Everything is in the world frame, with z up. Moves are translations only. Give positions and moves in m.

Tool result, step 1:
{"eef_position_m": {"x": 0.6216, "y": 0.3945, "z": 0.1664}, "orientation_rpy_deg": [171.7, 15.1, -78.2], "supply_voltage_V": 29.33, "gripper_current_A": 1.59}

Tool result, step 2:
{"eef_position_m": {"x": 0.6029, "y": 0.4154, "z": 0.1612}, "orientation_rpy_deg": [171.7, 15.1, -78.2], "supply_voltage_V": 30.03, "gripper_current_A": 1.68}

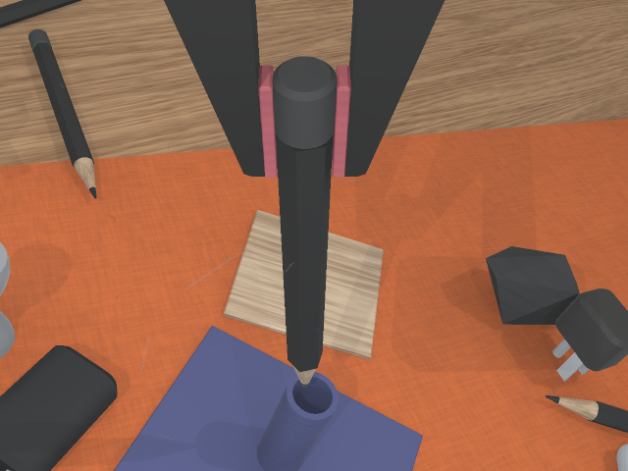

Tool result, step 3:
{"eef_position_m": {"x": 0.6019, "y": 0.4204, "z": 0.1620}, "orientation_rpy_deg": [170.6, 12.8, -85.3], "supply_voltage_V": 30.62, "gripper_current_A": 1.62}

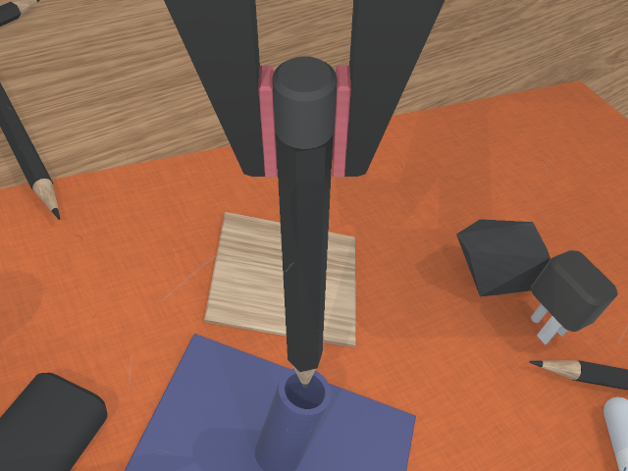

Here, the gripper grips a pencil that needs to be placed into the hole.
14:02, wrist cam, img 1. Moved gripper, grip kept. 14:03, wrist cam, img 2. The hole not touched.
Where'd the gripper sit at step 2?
{"x": 0.6029, "y": 0.4154, "z": 0.1612}

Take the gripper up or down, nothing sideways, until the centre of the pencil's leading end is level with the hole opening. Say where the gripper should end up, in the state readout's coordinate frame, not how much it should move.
{"x": 0.6019, "y": 0.4204, "z": 0.1538}

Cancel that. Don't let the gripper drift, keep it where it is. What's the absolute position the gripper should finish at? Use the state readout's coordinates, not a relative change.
{"x": 0.6019, "y": 0.4204, "z": 0.1620}
